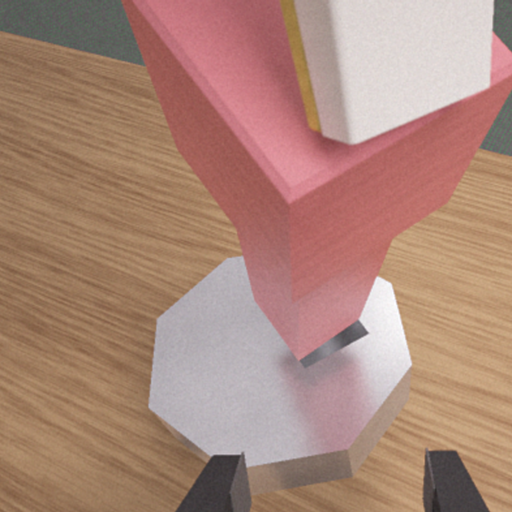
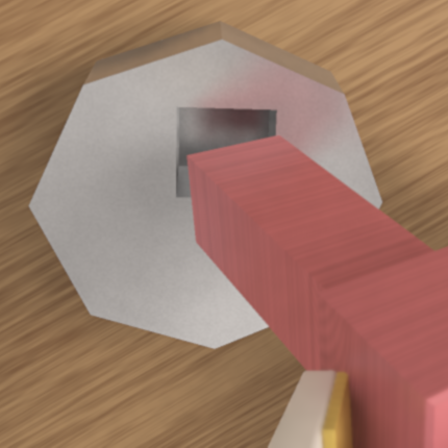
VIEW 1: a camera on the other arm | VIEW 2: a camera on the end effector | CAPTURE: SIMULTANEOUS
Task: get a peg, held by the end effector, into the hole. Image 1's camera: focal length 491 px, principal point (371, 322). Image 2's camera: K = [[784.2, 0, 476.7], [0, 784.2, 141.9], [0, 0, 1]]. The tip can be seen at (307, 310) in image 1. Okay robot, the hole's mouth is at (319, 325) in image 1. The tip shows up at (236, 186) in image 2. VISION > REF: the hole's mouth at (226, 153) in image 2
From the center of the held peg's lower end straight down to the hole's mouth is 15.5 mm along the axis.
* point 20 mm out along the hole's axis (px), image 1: (313, 292)
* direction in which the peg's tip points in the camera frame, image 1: [-0.14, 0.28, 0.95]
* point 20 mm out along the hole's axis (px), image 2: (228, 177)
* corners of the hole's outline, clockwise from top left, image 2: (176, 107), (277, 109), (273, 196), (176, 197)
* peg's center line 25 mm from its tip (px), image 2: (274, 222)
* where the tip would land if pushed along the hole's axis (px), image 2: (234, 167)
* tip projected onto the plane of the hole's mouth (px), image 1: (312, 334)

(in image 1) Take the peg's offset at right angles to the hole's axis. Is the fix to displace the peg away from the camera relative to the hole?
Yes

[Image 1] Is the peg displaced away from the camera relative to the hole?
No

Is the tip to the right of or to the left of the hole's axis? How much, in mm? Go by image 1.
3 mm left

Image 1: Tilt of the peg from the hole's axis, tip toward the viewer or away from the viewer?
away

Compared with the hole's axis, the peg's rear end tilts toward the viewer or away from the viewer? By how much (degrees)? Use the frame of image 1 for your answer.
20 deg toward

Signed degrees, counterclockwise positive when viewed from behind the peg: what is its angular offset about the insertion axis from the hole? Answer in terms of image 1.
+6

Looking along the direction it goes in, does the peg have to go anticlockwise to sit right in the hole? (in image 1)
No

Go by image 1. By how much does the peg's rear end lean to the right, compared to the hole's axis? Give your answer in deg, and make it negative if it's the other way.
5

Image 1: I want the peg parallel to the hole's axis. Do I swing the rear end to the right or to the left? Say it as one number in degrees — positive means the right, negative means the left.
-5
